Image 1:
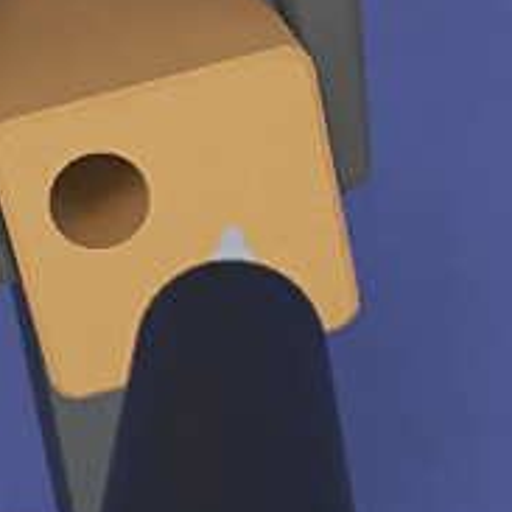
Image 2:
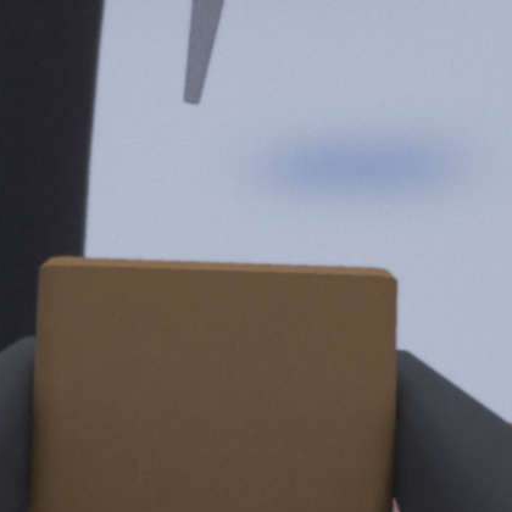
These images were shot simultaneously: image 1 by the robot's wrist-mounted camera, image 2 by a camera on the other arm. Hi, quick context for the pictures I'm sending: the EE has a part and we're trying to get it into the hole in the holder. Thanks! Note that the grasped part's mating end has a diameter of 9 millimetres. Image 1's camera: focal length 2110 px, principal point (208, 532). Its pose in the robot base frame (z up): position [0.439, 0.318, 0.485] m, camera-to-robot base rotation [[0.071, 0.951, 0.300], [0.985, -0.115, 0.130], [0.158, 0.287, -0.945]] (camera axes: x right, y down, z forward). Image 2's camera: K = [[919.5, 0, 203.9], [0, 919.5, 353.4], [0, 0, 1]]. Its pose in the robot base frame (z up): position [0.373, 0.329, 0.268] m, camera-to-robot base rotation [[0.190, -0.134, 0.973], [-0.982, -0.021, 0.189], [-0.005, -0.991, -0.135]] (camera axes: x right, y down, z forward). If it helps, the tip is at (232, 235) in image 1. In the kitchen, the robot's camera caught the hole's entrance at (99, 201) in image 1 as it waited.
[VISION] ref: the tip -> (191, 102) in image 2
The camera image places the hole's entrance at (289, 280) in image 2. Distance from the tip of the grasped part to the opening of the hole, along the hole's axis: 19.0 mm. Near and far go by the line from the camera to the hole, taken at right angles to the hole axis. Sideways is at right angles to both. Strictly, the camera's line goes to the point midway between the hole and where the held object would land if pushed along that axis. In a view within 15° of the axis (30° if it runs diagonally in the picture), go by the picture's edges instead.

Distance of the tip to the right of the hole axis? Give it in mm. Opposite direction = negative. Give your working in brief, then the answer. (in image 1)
Tip at (232, 235), hole at (99, 201)
Gap along the axis ≈ 19.0 mm
Pushed straight in, it lands at (200, 170)
Its miss has a component of 105.4 px to the right
Scale that way ≈ 9.46 px/mm
Offset = 105.4 / 9.46 = 11.1 mm
=> 11.1

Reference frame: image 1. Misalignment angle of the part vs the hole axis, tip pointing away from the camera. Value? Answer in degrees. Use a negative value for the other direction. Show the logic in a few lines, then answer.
If it were straight, the part would be seen about 24° from end-on
It's seen about 11° from end-on
Its rear end leans 24 - 11 = 13° nearer to the camera, so its tip points further from the camera
=> 13

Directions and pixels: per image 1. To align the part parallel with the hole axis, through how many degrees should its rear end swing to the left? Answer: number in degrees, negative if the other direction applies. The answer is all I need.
-6

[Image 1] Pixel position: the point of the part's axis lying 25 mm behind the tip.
(231, 288)

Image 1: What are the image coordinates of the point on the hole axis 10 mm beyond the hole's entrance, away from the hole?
(111, 235)

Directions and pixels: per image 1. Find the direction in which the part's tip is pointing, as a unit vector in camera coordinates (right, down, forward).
[0.01, -0.32, 0.95]

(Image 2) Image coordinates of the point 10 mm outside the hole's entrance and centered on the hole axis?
(291, 188)

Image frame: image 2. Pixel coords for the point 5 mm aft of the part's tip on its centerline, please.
(199, 55)

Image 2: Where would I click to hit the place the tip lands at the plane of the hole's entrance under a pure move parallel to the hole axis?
(184, 276)
